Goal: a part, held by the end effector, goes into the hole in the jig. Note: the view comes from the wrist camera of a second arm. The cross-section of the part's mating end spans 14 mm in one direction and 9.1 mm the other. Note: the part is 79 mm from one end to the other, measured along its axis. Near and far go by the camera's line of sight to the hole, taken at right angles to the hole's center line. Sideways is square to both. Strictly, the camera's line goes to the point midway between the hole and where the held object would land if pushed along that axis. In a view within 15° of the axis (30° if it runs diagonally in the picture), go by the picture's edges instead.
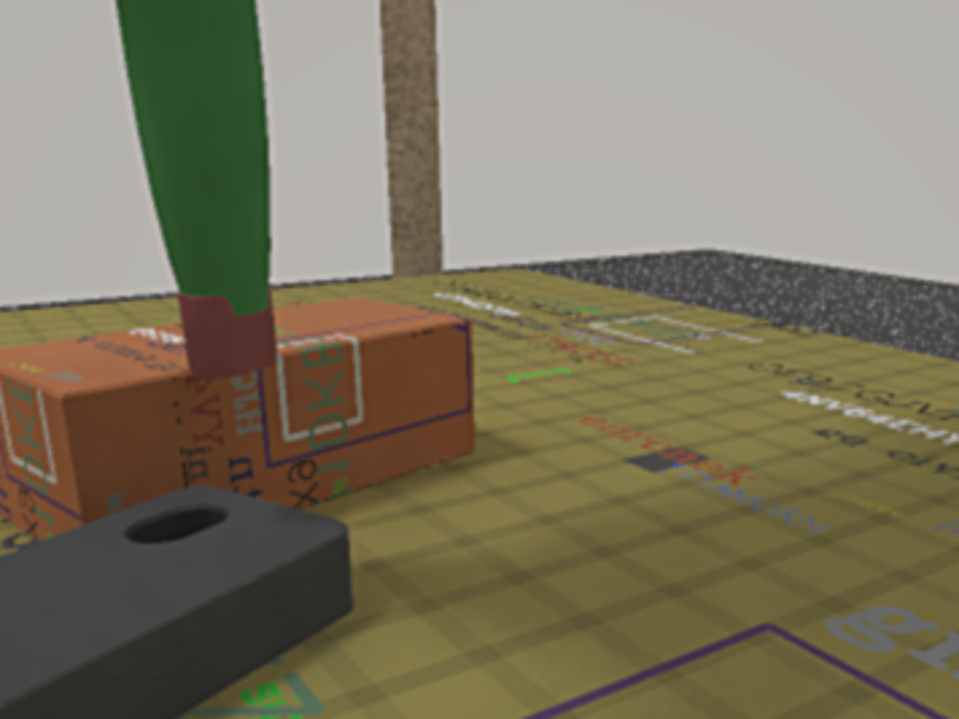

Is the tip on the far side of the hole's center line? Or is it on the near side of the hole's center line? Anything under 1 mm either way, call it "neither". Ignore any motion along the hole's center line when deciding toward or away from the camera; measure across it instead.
far side
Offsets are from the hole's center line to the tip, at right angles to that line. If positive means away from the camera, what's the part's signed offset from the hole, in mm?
+3 mm
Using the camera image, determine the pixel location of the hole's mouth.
[177, 522]
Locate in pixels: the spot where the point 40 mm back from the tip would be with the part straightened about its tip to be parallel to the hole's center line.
[203, 65]
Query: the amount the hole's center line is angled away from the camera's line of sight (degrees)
69°
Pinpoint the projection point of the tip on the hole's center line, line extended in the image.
[158, 377]
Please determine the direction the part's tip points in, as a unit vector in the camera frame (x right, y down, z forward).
[0.01, 0.94, 0.35]
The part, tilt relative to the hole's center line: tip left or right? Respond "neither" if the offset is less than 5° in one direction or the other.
neither
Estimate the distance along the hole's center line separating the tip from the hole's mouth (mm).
22 mm
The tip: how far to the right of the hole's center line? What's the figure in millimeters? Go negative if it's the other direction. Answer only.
10
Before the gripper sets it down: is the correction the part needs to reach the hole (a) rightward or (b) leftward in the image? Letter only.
b
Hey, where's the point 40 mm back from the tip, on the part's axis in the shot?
[196, 65]
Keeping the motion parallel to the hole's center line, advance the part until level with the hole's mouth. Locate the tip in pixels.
[250, 507]
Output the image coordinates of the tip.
[235, 367]
